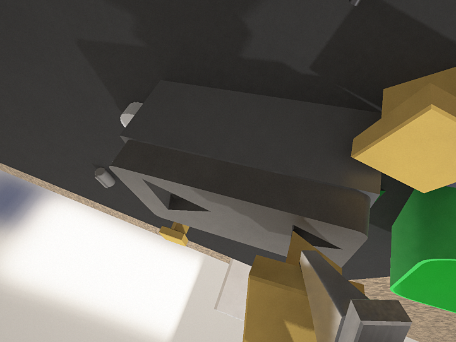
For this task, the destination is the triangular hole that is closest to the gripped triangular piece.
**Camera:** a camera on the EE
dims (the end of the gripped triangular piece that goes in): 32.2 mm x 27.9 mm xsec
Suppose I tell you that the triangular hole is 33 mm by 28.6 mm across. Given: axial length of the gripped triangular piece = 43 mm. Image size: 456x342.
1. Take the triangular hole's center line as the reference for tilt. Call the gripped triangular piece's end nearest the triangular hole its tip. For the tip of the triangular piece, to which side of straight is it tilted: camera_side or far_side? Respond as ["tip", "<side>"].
["tip", "far_side"]
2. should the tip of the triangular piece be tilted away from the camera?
no
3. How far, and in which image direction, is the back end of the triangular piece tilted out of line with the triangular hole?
2.1° to the right
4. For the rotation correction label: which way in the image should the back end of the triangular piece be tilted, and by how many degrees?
Left, 2.1°
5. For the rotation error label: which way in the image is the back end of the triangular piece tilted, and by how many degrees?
Right, 2.1°
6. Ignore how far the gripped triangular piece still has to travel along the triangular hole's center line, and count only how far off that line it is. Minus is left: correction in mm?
-1.0 mm
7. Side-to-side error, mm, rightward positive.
1.0 mm
